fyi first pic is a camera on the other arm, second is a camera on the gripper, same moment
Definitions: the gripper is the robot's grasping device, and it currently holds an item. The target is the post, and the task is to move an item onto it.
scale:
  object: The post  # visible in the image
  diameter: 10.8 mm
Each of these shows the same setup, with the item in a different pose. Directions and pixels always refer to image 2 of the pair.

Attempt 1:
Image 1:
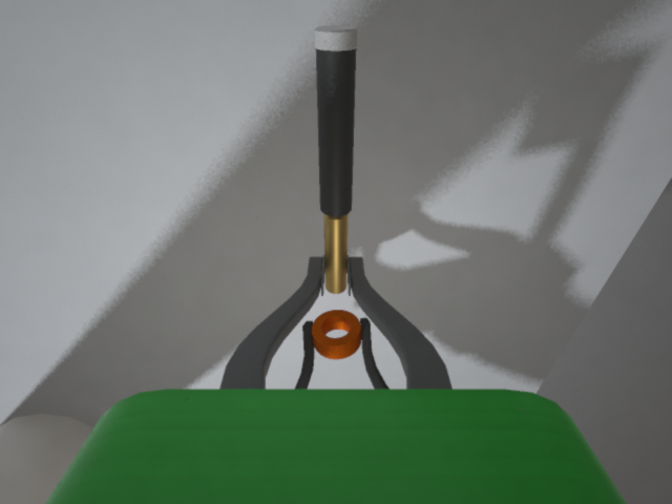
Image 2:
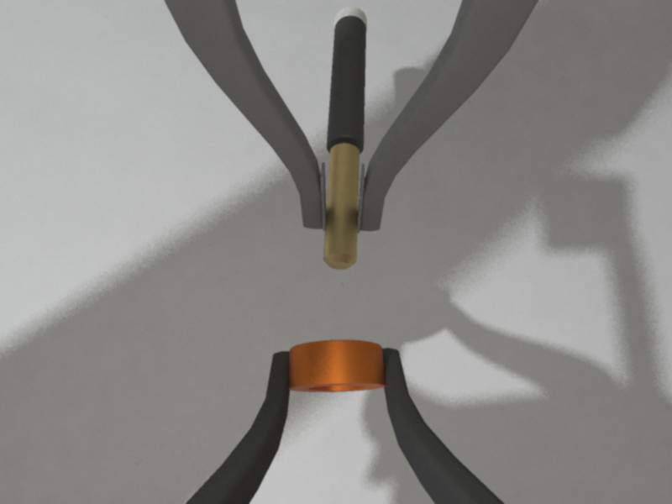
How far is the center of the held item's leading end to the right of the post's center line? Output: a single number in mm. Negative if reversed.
0.0

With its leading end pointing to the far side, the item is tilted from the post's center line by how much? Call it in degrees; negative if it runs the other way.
0

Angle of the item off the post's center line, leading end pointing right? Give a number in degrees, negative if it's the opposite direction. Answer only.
-4
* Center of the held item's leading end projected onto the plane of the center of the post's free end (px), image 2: (339, 265)

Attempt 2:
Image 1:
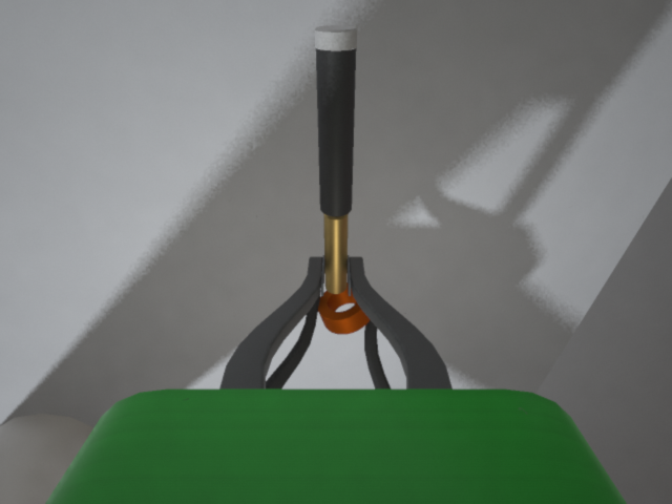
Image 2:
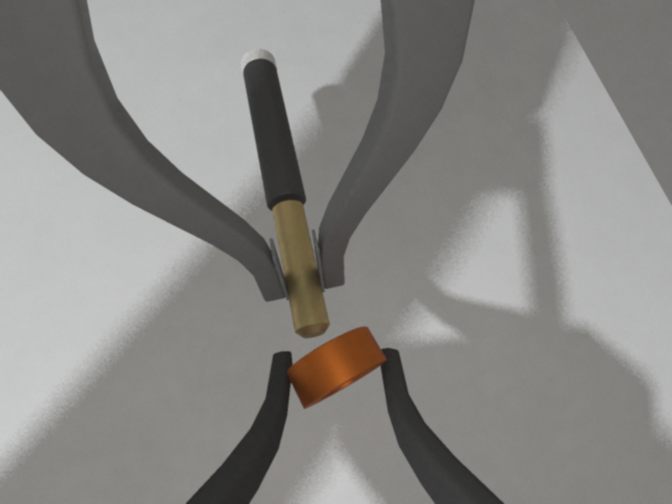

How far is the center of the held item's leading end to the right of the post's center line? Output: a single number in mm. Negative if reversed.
3.1

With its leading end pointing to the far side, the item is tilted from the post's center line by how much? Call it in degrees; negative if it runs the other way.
-1

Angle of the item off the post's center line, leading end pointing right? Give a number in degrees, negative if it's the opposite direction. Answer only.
-16
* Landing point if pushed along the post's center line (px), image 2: (323, 331)

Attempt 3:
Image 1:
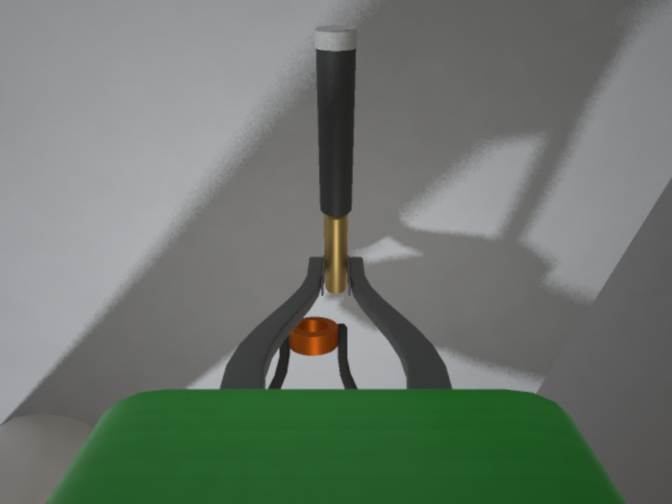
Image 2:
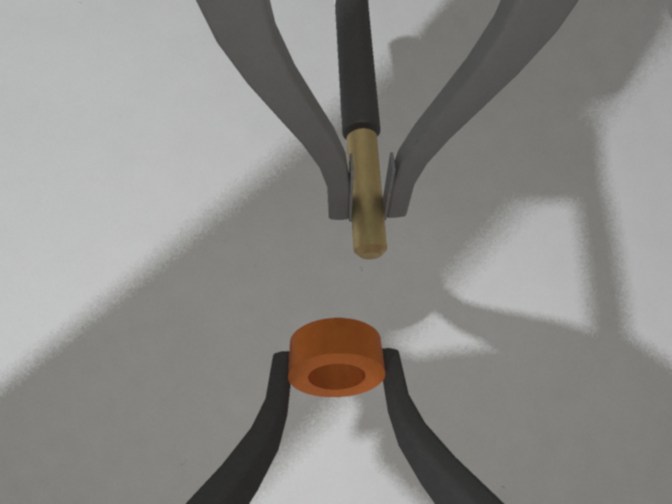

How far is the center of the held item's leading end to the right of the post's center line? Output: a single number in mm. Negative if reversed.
-12.3

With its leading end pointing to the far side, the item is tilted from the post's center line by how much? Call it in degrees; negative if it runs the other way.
23

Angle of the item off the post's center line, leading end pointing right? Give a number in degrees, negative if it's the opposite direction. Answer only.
-1
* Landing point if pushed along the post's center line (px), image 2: (331, 257)

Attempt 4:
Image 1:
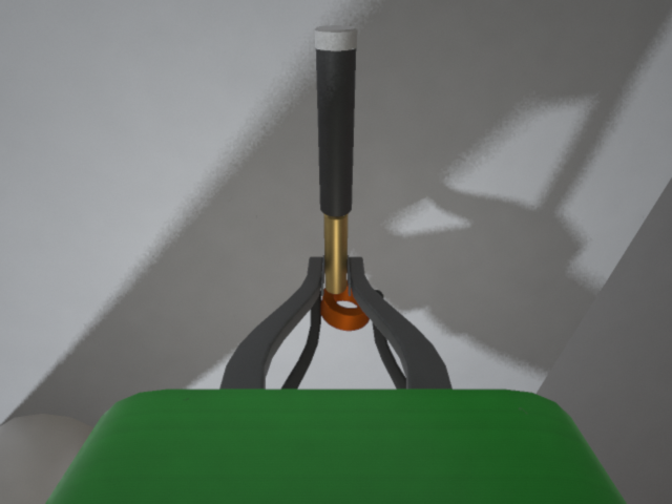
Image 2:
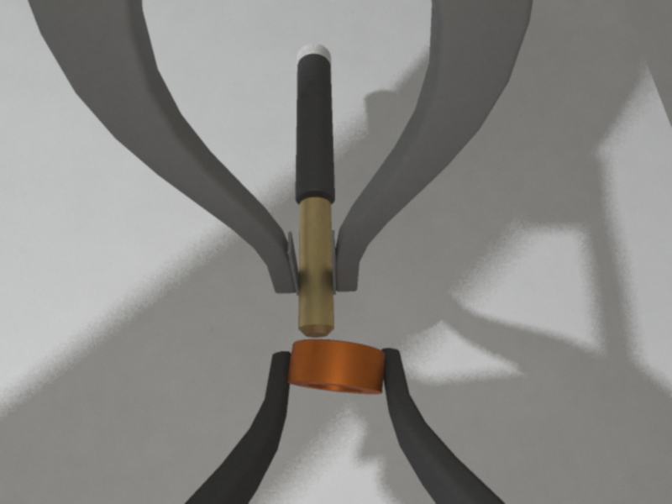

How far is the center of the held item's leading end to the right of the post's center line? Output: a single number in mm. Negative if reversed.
6.4

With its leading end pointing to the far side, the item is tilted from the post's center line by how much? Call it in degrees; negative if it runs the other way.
-1

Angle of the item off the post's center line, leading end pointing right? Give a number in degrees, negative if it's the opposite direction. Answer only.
8
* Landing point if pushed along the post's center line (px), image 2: (338, 334)

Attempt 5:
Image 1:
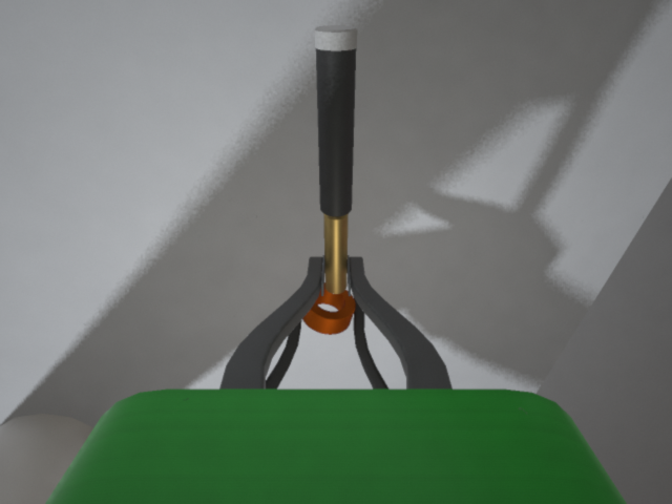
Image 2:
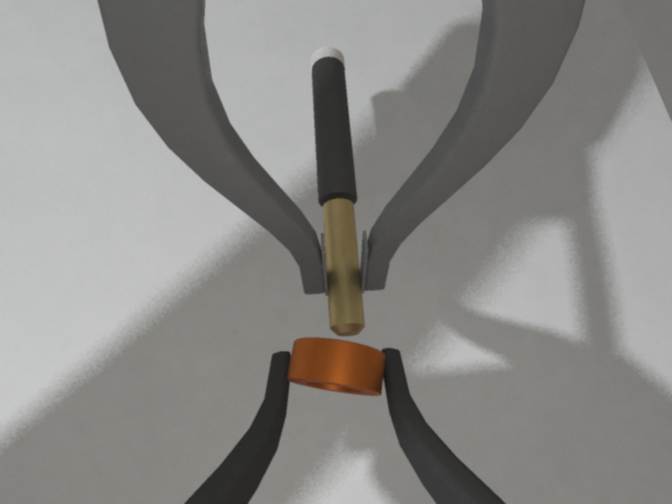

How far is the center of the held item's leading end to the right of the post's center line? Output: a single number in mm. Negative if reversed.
-2.8

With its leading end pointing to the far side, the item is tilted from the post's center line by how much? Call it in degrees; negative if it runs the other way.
0

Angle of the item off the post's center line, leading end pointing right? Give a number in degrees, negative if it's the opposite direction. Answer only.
12
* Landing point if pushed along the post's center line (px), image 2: (338, 332)

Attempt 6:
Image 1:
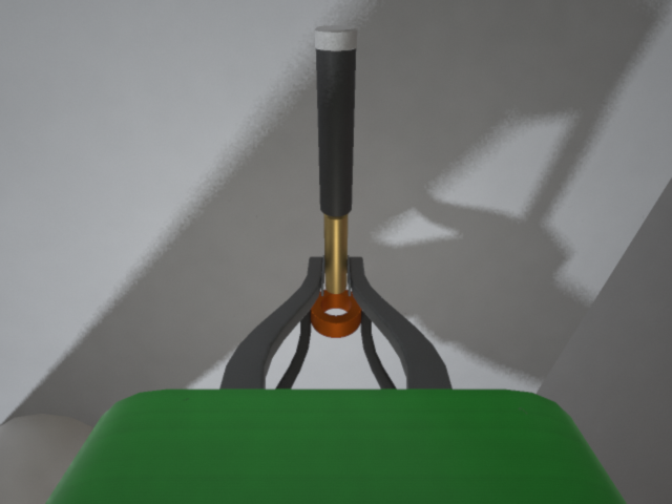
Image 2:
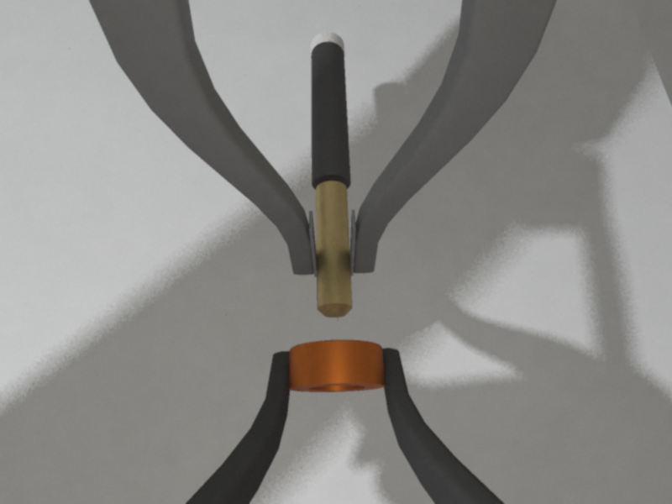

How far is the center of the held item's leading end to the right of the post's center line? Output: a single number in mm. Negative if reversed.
0.0

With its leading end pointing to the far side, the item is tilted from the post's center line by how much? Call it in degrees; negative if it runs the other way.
0

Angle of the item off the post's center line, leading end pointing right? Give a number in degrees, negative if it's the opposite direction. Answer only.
0
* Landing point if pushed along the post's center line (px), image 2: (334, 314)
